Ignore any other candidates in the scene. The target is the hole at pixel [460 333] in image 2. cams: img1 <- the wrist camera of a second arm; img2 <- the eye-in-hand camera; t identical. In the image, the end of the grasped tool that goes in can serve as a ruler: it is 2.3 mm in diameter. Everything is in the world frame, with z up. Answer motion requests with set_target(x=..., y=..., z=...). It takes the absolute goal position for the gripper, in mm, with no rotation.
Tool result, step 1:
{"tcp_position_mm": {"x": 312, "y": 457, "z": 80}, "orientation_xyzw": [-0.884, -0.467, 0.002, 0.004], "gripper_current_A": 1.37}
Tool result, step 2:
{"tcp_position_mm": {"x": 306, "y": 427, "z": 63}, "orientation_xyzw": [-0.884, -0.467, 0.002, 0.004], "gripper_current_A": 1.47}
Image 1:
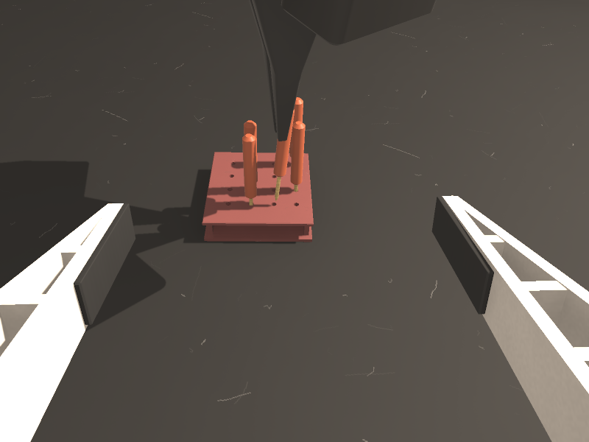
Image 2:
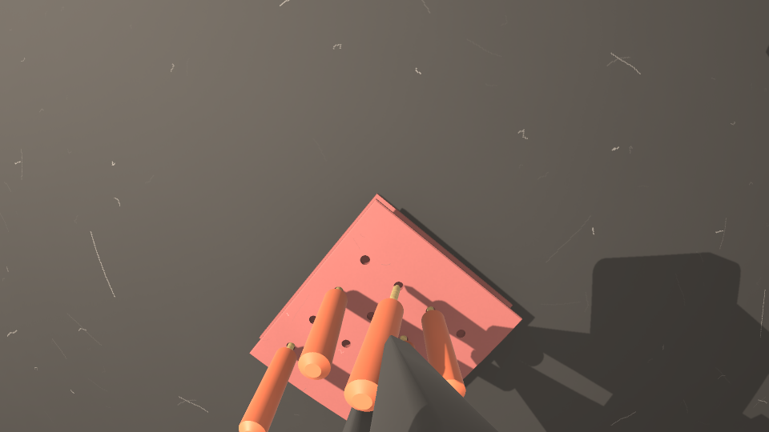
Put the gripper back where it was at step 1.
set_target(x=312, y=457, z=80)

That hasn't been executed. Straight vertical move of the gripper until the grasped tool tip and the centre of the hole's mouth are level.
set_target(x=306, y=427, z=60)

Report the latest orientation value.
[-0.884, -0.467, 0.002, 0.004]
